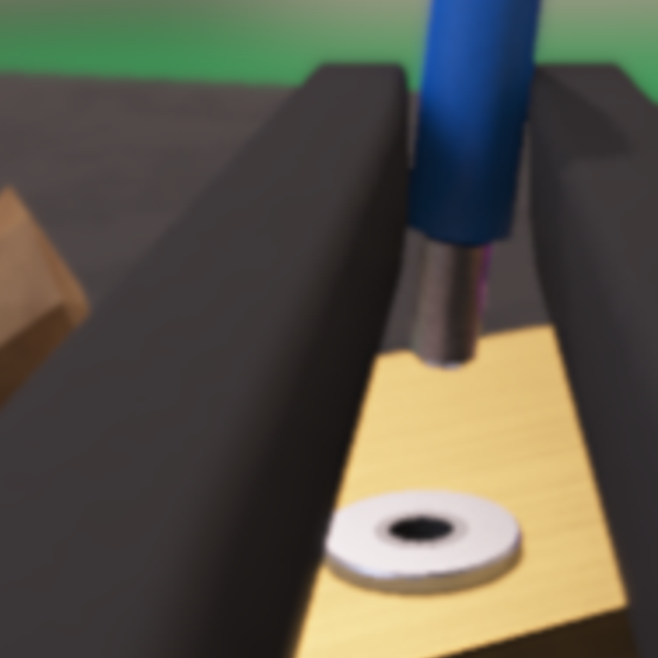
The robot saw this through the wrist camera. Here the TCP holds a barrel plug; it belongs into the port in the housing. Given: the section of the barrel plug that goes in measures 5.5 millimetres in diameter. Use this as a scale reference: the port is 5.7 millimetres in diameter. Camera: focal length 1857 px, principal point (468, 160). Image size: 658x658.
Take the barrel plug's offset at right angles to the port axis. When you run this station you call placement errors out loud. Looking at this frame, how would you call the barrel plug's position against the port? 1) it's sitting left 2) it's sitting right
2
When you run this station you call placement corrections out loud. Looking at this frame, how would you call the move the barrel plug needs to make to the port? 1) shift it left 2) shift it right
1
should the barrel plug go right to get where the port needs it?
no
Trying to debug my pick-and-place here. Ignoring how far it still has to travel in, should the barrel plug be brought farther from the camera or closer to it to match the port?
Farther
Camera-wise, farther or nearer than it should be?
Nearer
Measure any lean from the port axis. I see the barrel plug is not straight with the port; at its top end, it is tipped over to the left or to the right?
It is tipped to the right.
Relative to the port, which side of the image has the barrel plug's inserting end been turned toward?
Left
